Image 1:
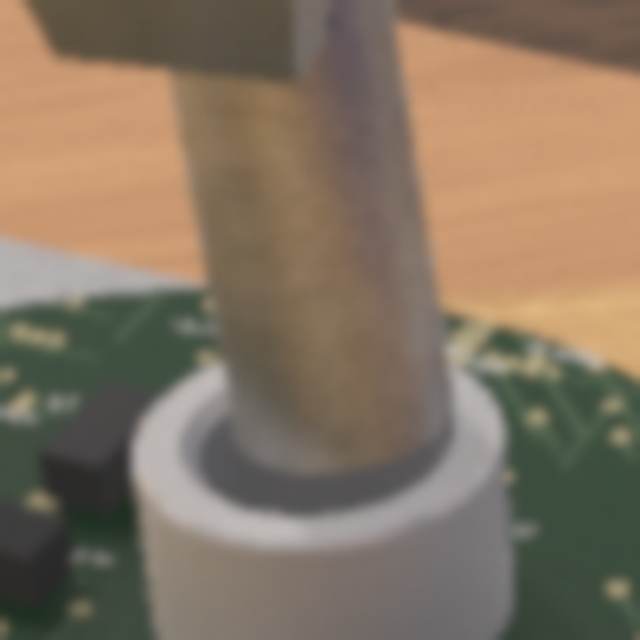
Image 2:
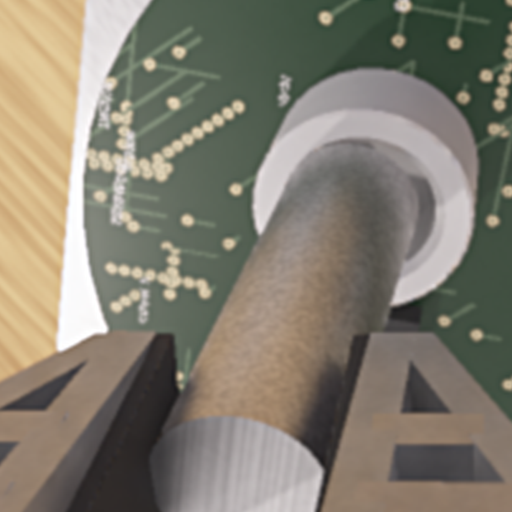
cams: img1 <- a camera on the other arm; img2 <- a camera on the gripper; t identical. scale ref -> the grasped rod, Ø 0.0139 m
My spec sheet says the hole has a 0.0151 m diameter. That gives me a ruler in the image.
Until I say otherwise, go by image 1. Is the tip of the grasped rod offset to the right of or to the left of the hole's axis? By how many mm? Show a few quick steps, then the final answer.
Tip at [345, 417], hole at [316, 437]
Gap along the axis ≈ 1.1 mm
Pushed straight in, it lands at [346, 431]
Its miss has a component of 30.4 px to the right
Scale that way ≈ 16.15 px/mm
Offset = 30.4 / 16.15 = 1.9 mm
So: 1.9 mm right
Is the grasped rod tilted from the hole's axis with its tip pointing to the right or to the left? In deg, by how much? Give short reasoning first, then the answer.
Tip at [345, 417]
20 mm back along its center line: [294, 125]
If it were straight, that would be at [318, 139]
The difference has a component of 22.8 px to the left
At about 16.84 px/mm, that's 22.8 / 16.84 = 1.4 mm
Its tail end leans asin(1.4 / 20) = 4° that way, so its tip points to the right
So: 4° right
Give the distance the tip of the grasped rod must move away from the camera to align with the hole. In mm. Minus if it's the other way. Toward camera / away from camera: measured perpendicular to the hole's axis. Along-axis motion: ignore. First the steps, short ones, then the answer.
Image 1: tip at [345, 417], hole at [316, 437]
Image 2: tip at [351, 202], hole at [363, 213]
Let g be the gap along the axis, d the offset away from image 1's camera, and s the offset to the right in image 1
s ≈ 1.9 mm
In image 1 it looks 1.0 mm out along the axis: 0.83 g + 0.56 d = 1.0
In image 2 it looks -1.4 mm across the axis (right is positive): -0.8 d - 0.6 s = -1.4
Solving: g = 1.0 mm, d = 0.3 mm
So: -0.3
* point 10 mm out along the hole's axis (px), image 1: [303, 302]
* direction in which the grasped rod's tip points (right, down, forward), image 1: [0.20, 0.86, 0.47]
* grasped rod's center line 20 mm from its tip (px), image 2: [305, 319]
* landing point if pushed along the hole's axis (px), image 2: [353, 198]
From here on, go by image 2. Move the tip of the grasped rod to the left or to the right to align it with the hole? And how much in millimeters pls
1.4 mm right
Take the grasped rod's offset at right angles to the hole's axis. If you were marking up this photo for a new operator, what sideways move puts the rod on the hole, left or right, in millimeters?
Right, 1.4 mm
